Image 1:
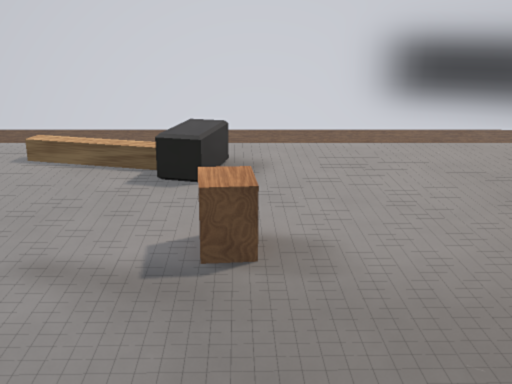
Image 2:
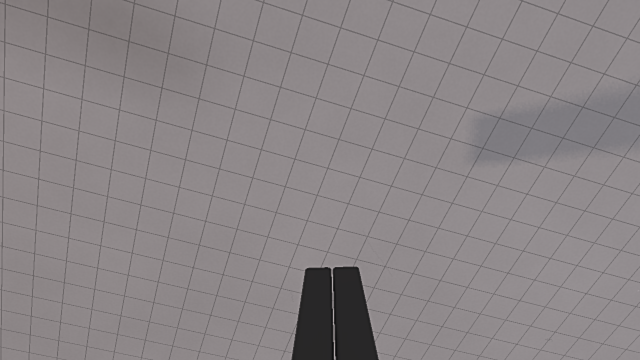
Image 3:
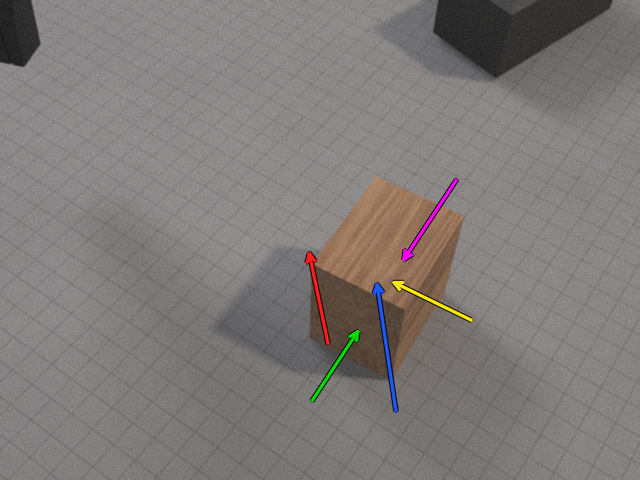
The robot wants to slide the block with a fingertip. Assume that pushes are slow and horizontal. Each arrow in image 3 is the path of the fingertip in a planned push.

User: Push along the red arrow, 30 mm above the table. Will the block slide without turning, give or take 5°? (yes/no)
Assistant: no
